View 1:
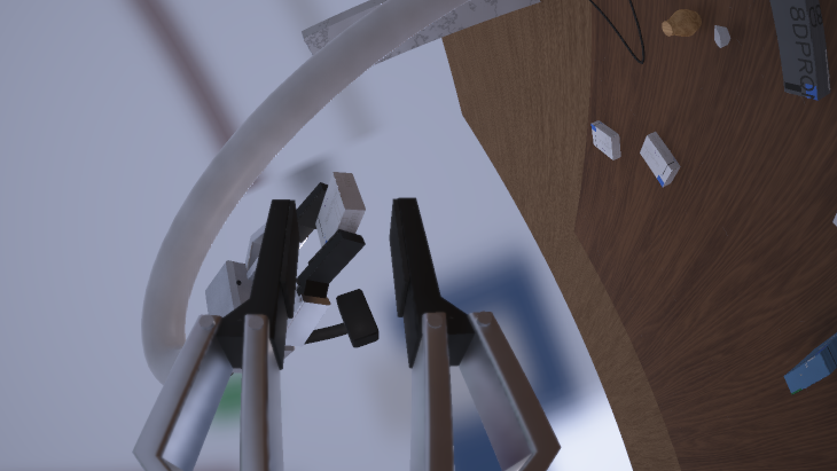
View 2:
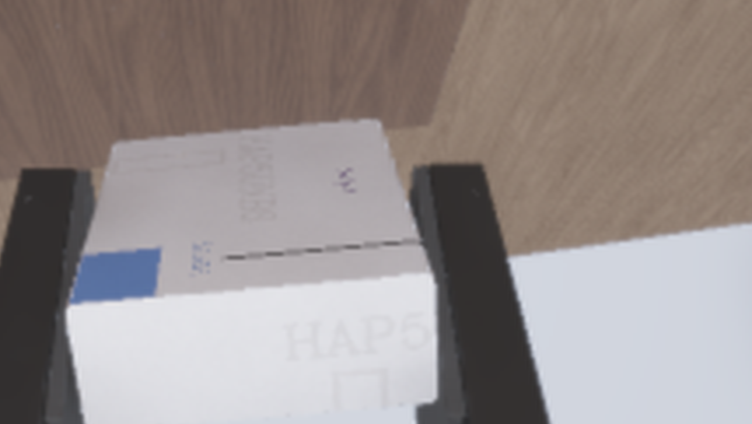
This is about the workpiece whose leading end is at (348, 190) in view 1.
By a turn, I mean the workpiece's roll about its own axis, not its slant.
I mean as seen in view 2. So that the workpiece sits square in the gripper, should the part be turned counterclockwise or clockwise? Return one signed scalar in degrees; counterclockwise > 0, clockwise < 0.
-5
